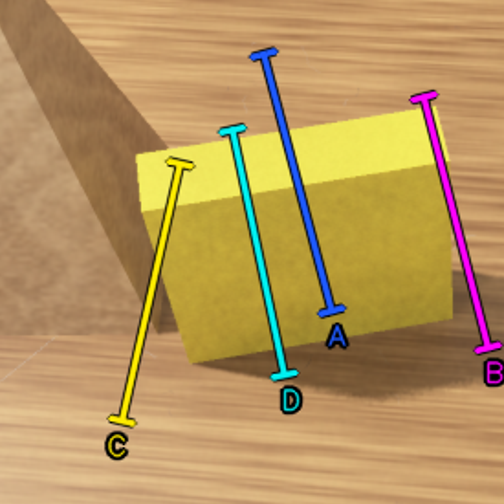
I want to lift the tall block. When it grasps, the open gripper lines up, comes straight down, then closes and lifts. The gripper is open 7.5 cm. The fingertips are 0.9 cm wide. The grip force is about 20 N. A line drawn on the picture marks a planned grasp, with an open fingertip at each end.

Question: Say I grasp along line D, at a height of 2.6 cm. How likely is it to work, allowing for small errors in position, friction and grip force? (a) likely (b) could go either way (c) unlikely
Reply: a
